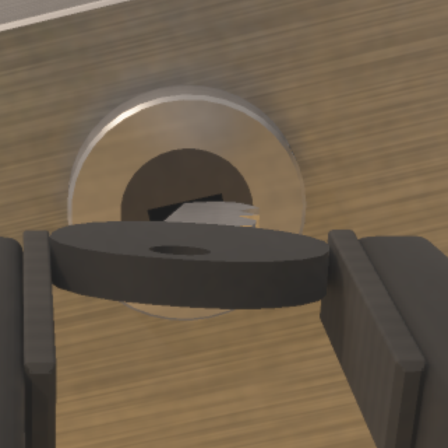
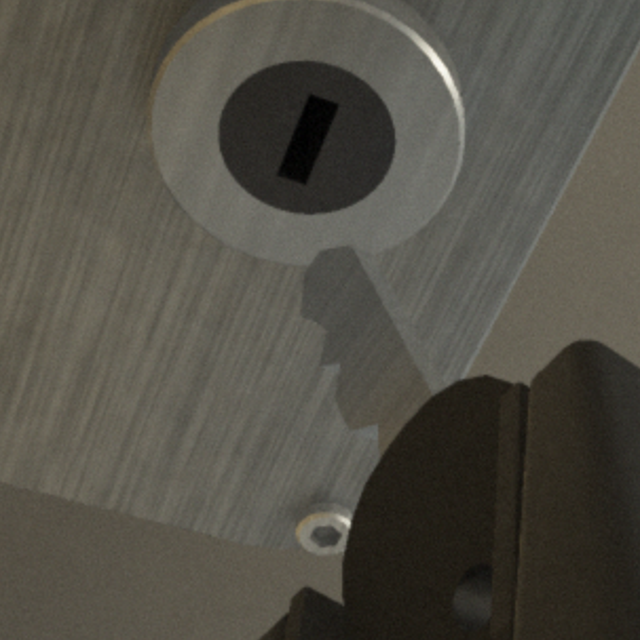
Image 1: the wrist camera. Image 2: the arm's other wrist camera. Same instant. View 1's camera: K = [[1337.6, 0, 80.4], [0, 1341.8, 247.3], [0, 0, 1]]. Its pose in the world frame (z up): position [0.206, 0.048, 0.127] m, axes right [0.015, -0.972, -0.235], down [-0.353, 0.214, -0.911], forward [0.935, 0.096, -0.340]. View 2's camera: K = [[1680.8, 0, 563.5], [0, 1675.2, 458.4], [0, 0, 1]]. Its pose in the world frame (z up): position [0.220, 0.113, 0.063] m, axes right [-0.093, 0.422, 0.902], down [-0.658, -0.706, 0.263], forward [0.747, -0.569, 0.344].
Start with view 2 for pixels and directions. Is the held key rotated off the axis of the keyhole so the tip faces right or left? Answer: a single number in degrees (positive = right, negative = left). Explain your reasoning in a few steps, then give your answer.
Tip at x=323, y=266
30 mm back along its center line: x=460, y=534
If it were straight, that would be at x=316, y=559
The difference has a component of 143.6 px right
At about 17.05 px/mm, that's 143.6 / 17.05 = 8.4 mm
Its rear end leans asin(8.4 / 30) = 16° that way, so its tip points left
So: -16
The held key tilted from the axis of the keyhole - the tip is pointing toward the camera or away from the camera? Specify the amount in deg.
2° away
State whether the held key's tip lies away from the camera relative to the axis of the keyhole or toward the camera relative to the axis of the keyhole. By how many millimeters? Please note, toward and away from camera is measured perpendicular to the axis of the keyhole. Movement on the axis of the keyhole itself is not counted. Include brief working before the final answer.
View 2: tip at x=323, y=266, keyhole at x=307, y=139
View 1: tip at x=227, y=212, keyhole at x=186, y=212
Let g be the gap along the axis, d the offset away from view 2's camera, and s the offset to the right in view 2
s ≈ 1.4 mm
In view 2 it looks 8.9 mm out along the axis: 0.51 g + 0.86 d - 0.01 s = 8.9
In view 1 it looks 3.6 mm across the axis (right is positive): 0.94 d - 0.35 s = 3.6
Solving: g = 10.1 mm, d = 4.4 mm
So: 4.4 mm away
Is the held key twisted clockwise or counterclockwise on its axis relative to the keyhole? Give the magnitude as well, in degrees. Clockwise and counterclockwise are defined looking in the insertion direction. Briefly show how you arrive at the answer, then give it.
Across its tip, its midline runs from x=315, y=277 to x=331, y=255
Matched to the keyhole, that would run from x=318, y=278 to x=328, y=254
So it's rolled about 15° clockwise
So: 15° clockwise
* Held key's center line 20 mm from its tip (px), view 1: x=204, y=241
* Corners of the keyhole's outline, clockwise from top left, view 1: x=147, y=209, x=221, y=193, x=226, y=215, x=152, y=231
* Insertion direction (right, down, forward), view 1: [0.01, -0.35, 0.94]
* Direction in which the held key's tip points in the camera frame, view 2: [-0.37, -0.61, 0.70]
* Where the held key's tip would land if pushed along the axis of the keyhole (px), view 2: x=325, y=190
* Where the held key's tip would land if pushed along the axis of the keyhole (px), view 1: x=218, y=178
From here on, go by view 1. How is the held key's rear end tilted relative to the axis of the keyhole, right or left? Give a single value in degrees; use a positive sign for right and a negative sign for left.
-7
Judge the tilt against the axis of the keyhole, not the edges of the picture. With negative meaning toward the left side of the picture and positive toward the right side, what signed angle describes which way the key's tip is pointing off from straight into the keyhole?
+7°
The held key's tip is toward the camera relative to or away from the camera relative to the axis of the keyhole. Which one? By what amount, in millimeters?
2.7 mm toward
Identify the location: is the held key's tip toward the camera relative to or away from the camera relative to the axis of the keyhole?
Toward
